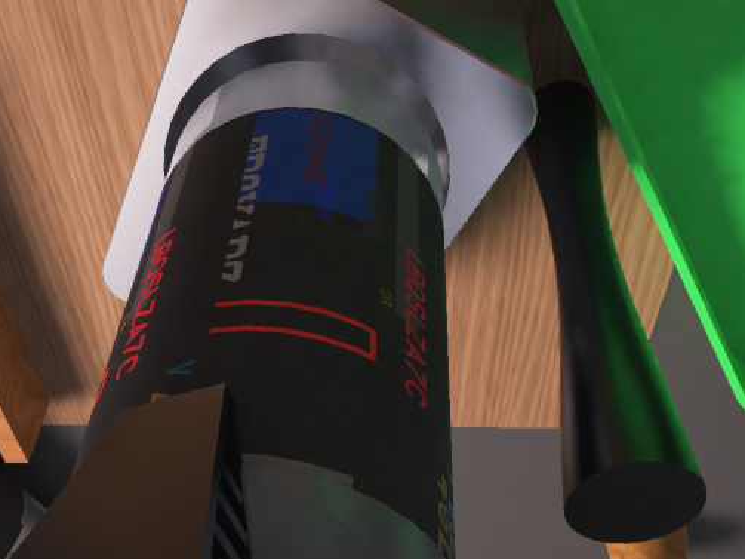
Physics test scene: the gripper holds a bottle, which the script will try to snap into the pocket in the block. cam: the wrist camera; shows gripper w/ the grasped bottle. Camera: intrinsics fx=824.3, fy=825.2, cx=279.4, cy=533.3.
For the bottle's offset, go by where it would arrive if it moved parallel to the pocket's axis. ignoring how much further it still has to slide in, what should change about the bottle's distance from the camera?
make it closer
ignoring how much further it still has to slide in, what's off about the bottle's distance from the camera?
it's too far
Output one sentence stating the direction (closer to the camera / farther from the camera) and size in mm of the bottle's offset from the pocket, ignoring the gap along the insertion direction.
The bottle is 1 mm farther from the camera.
